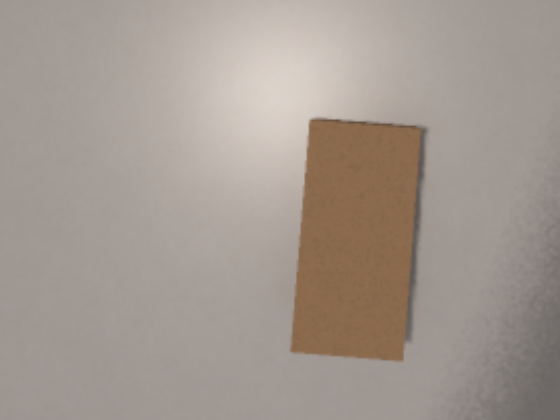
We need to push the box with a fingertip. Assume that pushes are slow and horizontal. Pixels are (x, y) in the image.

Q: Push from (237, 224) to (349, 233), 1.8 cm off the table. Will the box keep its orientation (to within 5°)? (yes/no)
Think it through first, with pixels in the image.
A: In the image, it goes mostly right.
The center of mass is at (356, 232).
The push's line passes through the center of mass.
Pushing right, through the center of mass, slides it with almost no turn.
Answer: yes
